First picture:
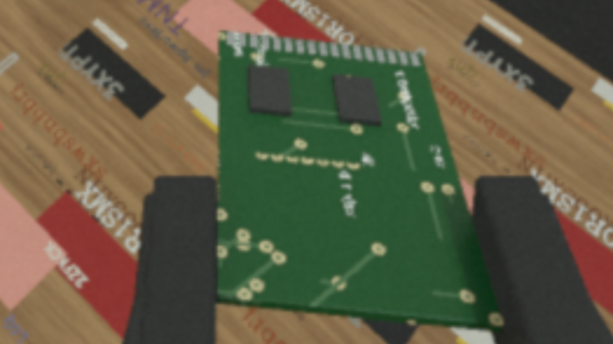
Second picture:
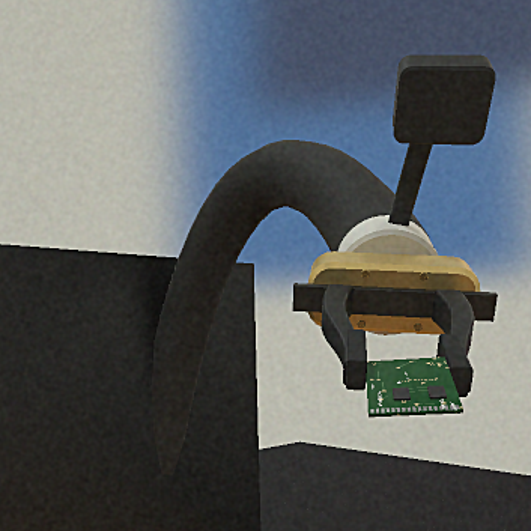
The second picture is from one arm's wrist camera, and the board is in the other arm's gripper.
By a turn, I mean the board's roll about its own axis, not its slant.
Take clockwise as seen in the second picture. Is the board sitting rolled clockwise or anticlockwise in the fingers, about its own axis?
anticlockwise
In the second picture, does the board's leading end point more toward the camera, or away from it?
toward
